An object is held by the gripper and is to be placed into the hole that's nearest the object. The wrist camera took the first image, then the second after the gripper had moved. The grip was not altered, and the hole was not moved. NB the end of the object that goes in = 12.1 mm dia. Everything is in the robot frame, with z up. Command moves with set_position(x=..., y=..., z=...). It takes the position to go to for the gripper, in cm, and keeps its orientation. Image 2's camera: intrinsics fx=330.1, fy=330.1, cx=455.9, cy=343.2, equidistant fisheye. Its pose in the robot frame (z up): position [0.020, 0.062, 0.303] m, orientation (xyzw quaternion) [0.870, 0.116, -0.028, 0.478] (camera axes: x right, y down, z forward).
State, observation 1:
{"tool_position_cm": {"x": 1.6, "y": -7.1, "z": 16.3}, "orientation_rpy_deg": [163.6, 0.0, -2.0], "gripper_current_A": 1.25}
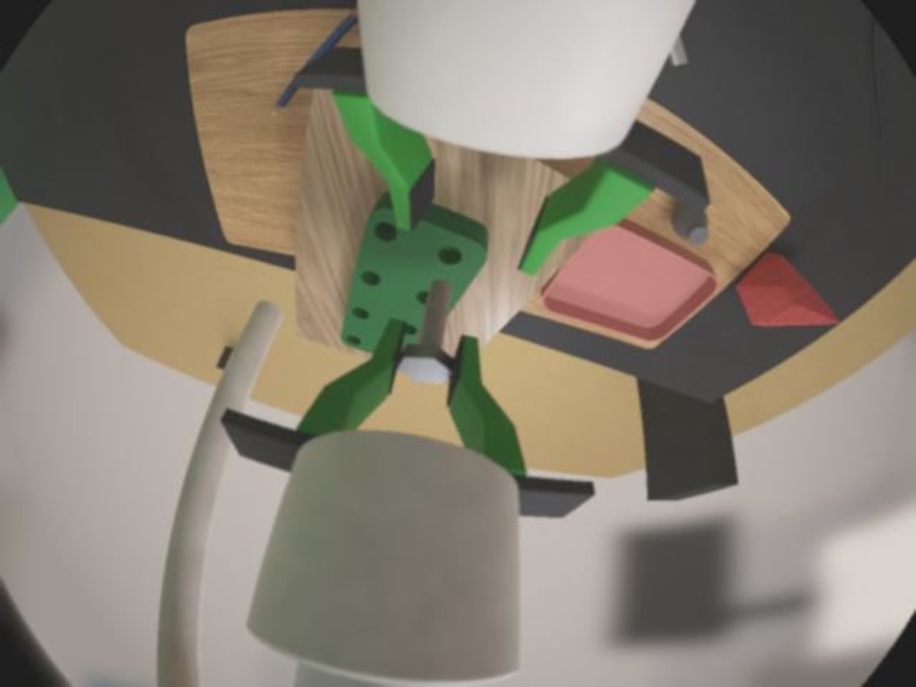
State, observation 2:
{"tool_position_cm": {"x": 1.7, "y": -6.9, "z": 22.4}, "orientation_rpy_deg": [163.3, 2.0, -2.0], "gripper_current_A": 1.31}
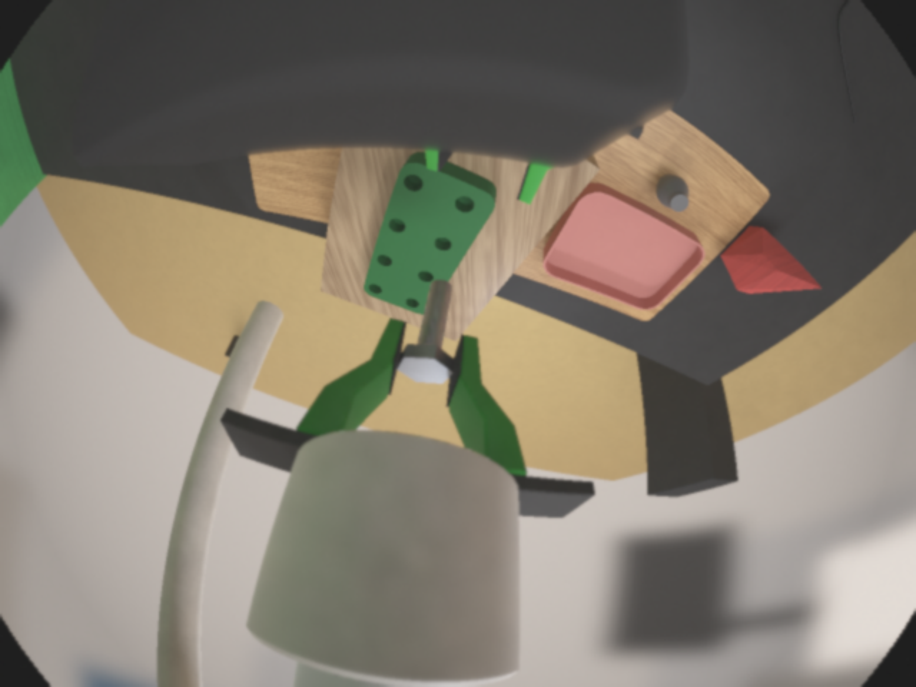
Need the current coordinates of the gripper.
{"x": 1.7, "y": -6.9, "z": 22.4}
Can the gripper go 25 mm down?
set_position(x=1.7, y=-6.9, z=19.9)
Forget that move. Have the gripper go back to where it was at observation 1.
set_position(x=1.6, y=-7.1, z=16.3)
